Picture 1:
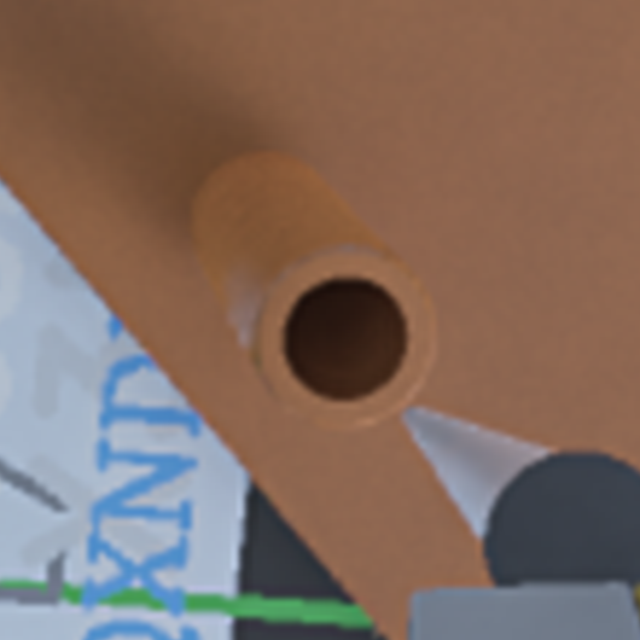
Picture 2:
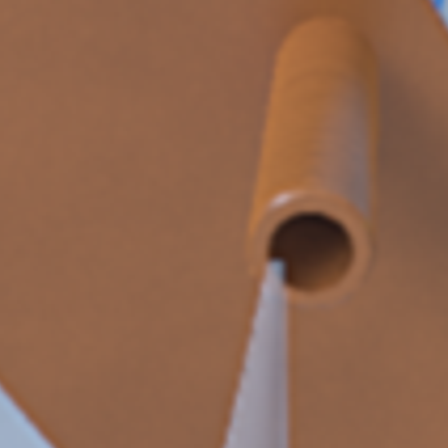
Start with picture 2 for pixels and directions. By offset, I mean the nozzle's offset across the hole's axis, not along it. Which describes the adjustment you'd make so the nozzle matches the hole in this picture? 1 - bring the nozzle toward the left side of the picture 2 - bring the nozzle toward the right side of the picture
2

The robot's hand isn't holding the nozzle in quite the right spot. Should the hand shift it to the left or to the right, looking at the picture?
It should shift it to the right.

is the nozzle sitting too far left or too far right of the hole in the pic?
too far left

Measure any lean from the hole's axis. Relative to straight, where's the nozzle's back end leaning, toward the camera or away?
It's leaning away from the camera.

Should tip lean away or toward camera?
away

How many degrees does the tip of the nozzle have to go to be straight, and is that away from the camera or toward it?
5°, away from the camera

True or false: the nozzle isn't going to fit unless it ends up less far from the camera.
False

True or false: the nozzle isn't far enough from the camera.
True

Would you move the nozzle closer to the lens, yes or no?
No
